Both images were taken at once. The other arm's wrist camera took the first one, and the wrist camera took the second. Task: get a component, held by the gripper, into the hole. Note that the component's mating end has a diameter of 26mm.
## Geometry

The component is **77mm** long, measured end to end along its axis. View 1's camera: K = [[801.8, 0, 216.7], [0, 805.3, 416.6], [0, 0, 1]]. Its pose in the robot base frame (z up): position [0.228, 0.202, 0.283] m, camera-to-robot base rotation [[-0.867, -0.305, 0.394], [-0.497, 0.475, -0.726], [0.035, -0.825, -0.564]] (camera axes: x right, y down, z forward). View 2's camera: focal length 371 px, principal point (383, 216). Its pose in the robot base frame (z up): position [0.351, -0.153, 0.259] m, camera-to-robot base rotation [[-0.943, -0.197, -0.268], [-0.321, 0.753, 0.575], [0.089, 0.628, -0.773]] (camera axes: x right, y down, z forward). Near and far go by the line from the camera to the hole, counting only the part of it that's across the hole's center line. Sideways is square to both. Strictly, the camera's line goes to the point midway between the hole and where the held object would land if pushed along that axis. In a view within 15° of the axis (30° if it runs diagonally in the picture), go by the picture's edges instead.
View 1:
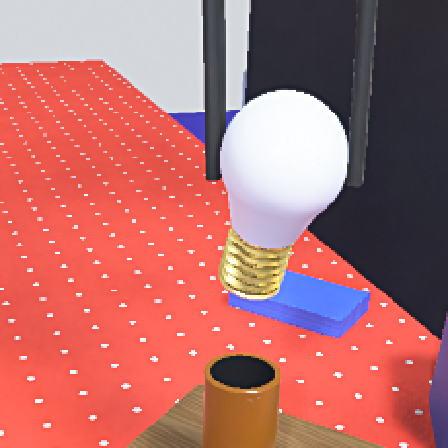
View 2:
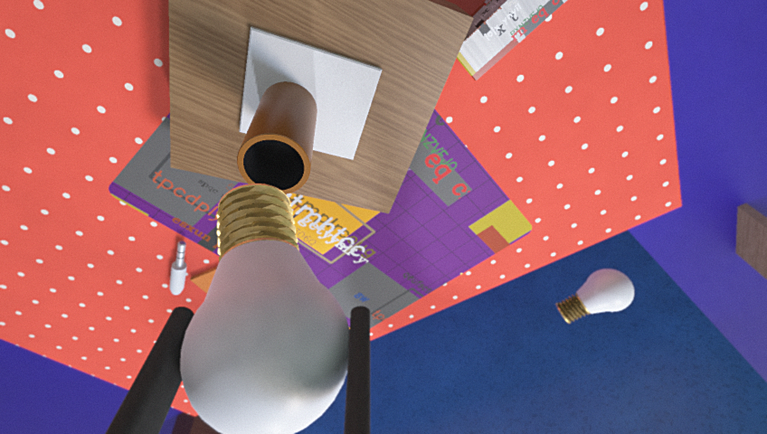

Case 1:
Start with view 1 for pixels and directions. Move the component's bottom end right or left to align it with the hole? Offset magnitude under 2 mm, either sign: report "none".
none

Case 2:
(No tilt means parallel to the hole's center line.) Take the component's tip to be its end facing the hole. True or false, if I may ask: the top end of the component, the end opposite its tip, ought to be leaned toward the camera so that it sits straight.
False

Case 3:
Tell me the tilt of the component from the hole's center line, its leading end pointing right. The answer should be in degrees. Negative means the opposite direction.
-10

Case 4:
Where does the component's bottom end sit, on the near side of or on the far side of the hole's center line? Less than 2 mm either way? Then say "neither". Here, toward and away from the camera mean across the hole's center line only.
Far side

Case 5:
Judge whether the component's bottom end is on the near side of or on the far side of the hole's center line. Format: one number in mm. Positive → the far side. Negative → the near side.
6.2
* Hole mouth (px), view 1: (242, 371)
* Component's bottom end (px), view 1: (248, 280)
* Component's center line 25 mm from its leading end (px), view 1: (263, 229)
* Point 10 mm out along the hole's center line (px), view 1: (243, 350)
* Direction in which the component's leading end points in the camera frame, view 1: [-0.20, 0.65, 0.73]
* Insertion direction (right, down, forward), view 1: [-0.03, 0.83, 0.56]
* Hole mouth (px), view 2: (274, 166)
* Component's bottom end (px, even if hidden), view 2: (254, 206)
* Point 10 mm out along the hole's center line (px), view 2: (271, 178)
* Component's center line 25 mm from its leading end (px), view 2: (261, 262)
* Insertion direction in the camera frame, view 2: [-0.09, -0.63, 0.77]
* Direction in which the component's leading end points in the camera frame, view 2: [-0.29, -0.75, 0.60]
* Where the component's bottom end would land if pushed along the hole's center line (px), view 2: (270, 154)
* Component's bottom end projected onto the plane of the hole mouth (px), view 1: (243, 364)

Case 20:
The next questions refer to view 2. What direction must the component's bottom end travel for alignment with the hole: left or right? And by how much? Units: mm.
3.0 mm right

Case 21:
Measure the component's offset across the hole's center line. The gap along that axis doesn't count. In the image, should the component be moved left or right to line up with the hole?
Right
